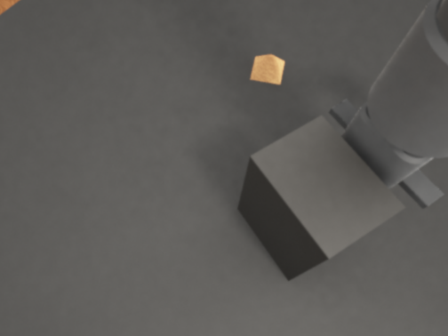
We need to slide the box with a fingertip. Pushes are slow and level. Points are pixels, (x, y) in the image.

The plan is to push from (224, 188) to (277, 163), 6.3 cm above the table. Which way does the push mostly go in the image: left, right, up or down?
right

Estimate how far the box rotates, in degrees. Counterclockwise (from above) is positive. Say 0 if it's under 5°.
-30
